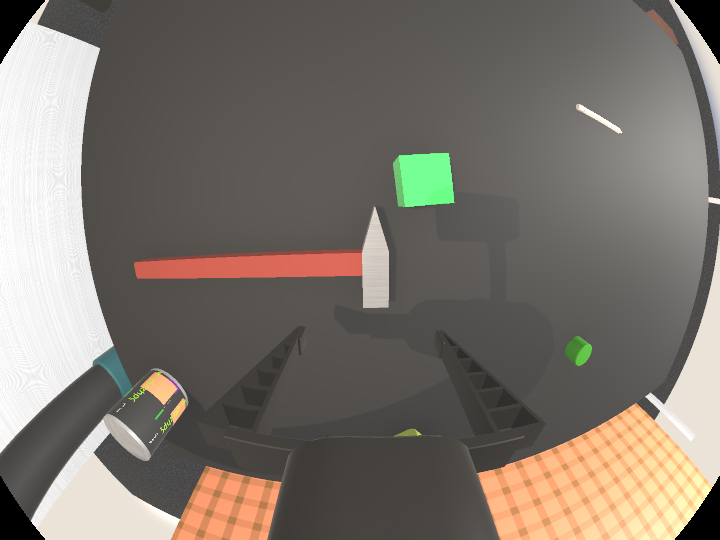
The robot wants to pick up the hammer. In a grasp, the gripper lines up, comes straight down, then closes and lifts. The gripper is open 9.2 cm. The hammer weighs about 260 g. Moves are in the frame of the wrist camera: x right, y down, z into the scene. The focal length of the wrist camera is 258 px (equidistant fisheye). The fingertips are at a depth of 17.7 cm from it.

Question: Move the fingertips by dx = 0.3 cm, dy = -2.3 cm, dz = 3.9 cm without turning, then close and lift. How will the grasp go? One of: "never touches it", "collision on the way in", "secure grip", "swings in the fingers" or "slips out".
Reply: secure grip

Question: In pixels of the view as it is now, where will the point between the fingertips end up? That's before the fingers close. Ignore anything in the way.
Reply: [373, 298]

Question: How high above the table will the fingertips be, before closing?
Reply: 1.2 cm
